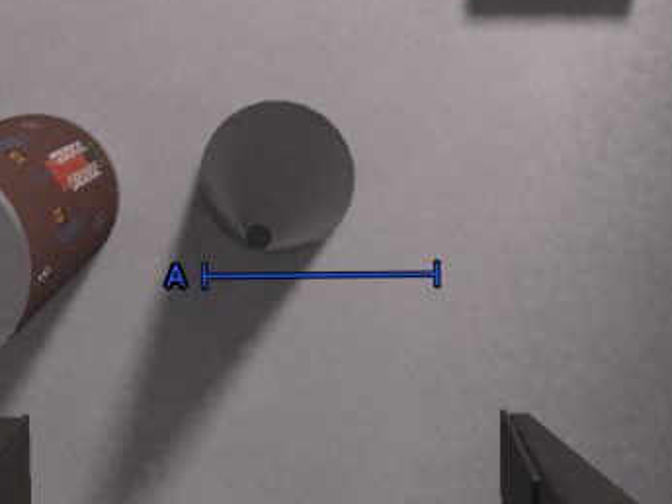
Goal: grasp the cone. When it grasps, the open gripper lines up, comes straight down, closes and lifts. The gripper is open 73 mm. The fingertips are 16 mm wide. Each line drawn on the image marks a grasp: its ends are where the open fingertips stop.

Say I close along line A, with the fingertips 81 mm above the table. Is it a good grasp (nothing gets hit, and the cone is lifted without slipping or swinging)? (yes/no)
no
